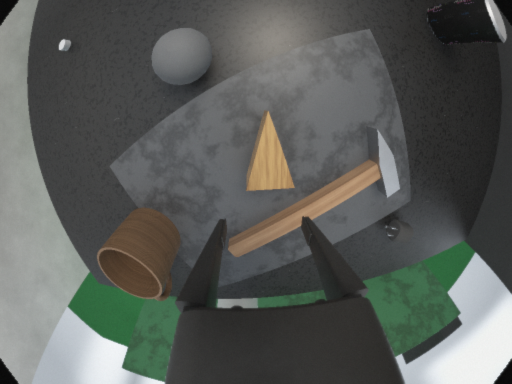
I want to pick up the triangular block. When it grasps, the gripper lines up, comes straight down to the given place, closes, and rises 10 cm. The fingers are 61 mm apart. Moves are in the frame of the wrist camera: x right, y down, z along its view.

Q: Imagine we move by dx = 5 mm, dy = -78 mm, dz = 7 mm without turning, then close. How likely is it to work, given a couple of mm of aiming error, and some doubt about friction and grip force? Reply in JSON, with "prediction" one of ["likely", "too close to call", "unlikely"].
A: {"prediction": "likely"}

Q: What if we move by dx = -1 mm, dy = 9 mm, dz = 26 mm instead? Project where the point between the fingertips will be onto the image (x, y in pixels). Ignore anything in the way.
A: (262, 227)

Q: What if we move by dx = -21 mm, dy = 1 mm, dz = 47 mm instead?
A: (242, 216)

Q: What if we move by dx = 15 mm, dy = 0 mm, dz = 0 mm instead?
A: (283, 223)

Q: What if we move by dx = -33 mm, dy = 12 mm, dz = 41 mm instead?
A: (230, 227)

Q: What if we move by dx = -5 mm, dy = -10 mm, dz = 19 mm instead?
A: (258, 208)

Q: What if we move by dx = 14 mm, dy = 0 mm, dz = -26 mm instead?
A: (287, 229)

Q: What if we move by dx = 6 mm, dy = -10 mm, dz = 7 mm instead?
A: (271, 210)

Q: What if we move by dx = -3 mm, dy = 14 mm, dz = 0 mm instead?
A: (260, 240)
